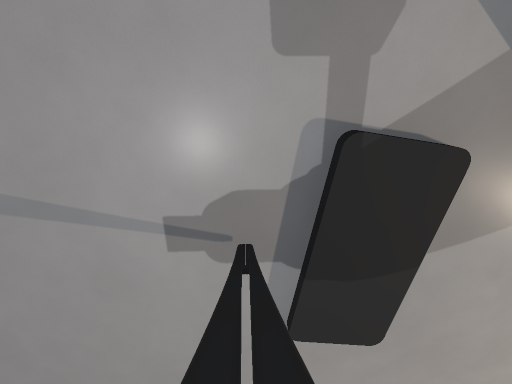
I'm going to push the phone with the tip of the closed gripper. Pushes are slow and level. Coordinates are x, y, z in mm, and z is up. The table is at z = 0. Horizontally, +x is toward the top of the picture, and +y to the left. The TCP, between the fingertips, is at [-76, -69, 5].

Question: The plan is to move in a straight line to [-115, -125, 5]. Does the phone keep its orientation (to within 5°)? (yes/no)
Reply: no

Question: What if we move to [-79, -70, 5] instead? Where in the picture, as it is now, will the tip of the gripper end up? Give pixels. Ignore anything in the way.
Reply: [247, 250]
